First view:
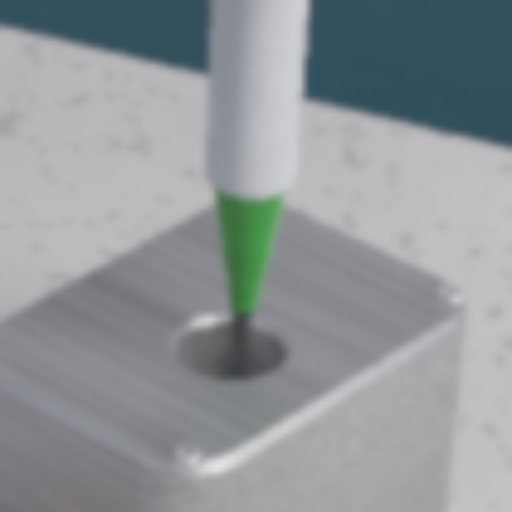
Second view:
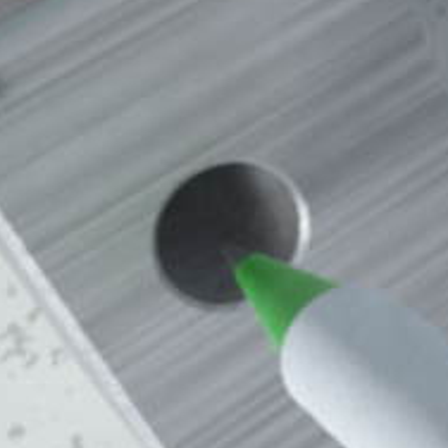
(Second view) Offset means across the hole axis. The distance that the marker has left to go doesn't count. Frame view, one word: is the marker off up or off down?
down
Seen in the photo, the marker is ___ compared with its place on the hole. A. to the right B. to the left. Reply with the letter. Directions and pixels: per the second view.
B
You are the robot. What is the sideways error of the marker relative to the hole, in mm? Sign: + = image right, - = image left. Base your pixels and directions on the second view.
-1 mm
